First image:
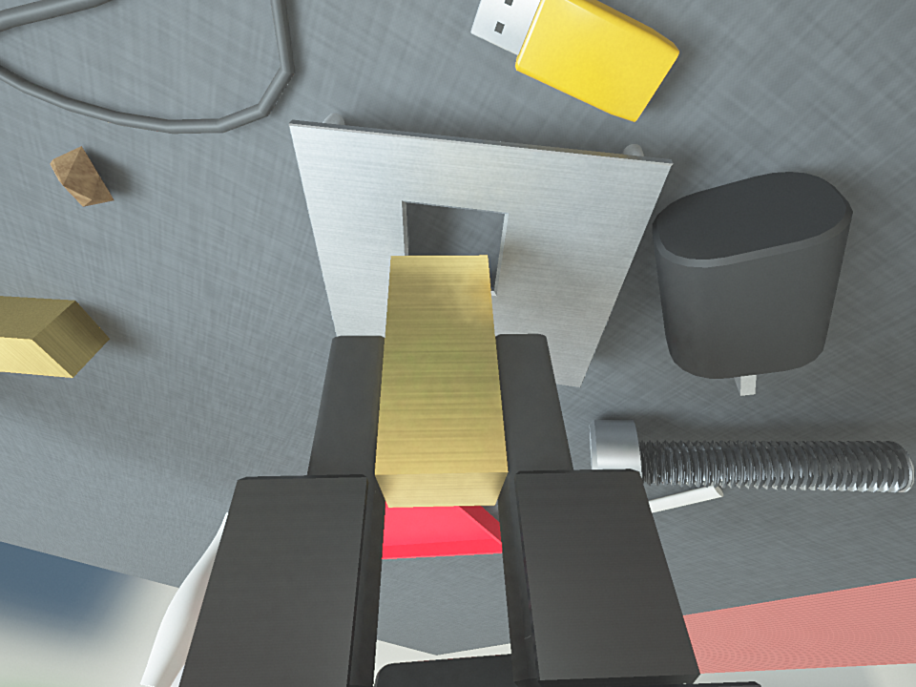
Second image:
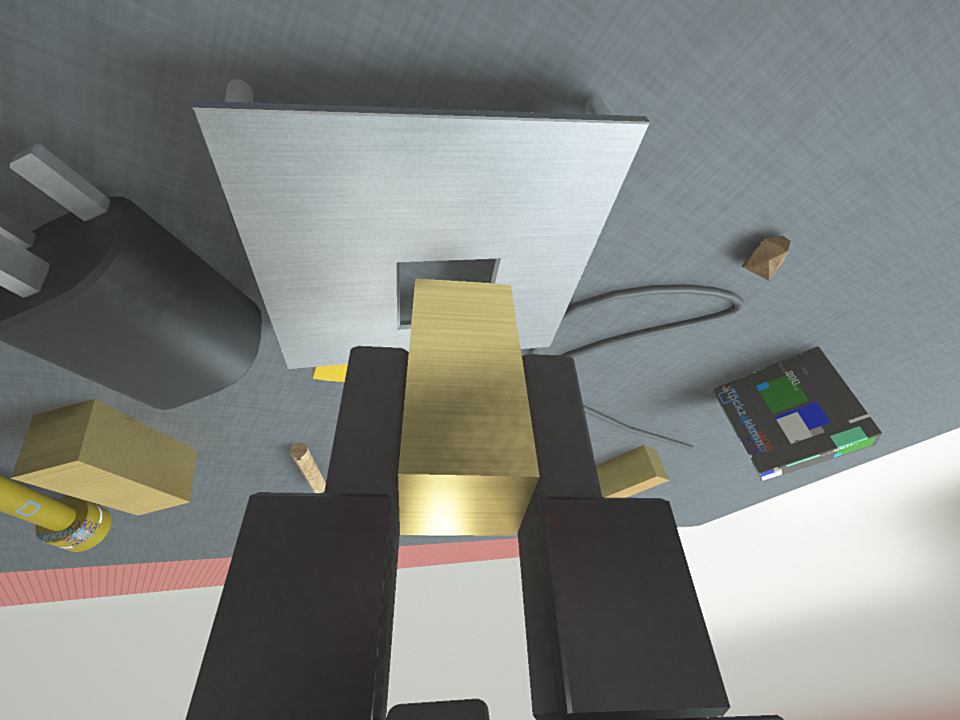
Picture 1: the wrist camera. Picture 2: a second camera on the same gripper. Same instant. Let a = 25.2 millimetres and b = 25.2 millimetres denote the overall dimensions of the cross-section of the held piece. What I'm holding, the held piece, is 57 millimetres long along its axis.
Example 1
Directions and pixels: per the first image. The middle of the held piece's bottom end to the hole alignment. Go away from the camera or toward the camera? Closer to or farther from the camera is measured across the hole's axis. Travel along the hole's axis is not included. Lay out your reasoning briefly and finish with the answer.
The first image: leading end at (439, 287), hole at (452, 251)
The second image: leading end at (459, 318), hole at (445, 296)
Let g be the gap along the axis, d the offset away from the first image's camera, and s the offset to the right in the first image
s ≈ -1.0 mm
In the first image it looks 10.5 mm out along the axis: 0.59 g + 0.81 d + 0.01 s = 10.5
In the second image it looks 6.7 mm out along the axis: 0.75 g - 0.6 d - 0.26 s = 6.7
Solving: g = 12.0 mm, d = 4.2 mm
Answer: toward
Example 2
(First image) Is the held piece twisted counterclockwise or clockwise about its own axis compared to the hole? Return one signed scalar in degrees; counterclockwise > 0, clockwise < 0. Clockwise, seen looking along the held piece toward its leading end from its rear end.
1
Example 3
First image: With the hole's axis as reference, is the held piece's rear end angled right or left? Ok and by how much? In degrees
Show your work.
Leading end at (439, 287)
50 mm back along its center line: (441, 459)
If it were straight, that would be at (398, 440)
The difference has a component of 47.6 px right
At about 4.66 px/mm, that's 47.6 / 4.66 = 10.2 mm
Its rear end leans asin(10.2 / 50) = 12° that way, so its leading end points left
Answer: right, 12°
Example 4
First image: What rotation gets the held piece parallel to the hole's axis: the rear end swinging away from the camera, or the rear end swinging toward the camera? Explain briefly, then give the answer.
If it were straight, the held piece would be seen about 41° from end-on
It's seen about 49° from end-on
Its rear end leans 49 - 41 = 8° away from the camera, so its leading end points toward the camera
Answer: toward
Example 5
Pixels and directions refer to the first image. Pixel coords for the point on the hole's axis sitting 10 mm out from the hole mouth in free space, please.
(447, 272)
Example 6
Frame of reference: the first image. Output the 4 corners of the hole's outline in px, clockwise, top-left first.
(405, 204), (504, 215), (493, 293), (408, 282)
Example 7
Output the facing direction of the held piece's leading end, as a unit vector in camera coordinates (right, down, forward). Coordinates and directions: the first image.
[-0.03, -0.84, 0.55]
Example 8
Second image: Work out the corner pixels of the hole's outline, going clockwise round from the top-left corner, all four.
(400, 264), (497, 260), (483, 321), (400, 327)
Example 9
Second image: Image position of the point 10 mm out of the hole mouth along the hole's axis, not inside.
(451, 322)
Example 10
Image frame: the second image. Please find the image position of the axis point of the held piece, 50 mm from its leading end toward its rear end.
(463, 476)
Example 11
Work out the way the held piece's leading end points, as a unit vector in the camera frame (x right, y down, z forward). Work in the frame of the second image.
[-0.04, -0.73, 0.69]
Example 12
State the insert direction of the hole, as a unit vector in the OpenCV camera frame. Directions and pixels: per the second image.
[-0.20, -0.82, 0.53]
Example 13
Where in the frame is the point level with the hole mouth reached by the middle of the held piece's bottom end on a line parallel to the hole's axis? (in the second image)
(452, 286)
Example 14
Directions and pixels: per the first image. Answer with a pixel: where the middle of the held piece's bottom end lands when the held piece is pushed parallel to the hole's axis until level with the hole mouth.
(446, 262)
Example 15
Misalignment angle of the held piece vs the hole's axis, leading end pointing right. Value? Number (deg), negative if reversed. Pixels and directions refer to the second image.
8
